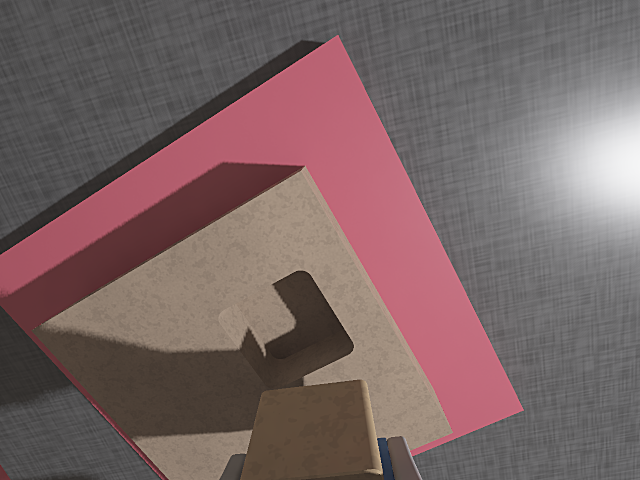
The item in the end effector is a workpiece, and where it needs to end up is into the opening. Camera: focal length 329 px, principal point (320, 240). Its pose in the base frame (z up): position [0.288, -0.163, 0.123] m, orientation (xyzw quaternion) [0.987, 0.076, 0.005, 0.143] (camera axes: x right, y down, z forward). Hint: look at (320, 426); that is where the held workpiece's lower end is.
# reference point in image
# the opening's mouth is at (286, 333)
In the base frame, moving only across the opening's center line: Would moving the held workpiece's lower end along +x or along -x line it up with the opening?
-x
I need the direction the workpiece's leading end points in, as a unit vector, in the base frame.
[0.00, 0.00, -1.00]
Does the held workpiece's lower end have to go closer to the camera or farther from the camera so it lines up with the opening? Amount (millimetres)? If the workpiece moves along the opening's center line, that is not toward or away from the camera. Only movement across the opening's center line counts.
20.3 mm closer
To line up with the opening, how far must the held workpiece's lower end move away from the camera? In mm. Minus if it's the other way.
-20.3
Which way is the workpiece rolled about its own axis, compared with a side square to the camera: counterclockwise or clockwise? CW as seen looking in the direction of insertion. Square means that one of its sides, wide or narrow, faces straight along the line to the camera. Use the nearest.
Counterclockwise
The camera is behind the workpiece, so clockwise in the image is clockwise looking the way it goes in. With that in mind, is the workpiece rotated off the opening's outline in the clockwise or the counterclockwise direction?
It's rotated off in the clockwise direction.
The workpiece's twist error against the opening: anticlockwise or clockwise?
The twist error is clockwise.
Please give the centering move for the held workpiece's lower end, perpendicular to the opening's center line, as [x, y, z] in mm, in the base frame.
[-14.1, 19.5, 0.0]
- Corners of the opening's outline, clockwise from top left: (213, 315), (305, 266), (357, 350), (270, 392)
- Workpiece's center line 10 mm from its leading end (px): (320, 458)
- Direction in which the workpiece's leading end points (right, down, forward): [0.01, -0.28, 0.96]
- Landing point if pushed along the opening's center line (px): (321, 389)
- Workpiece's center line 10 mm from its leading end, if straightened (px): (320, 458)
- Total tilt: 0°
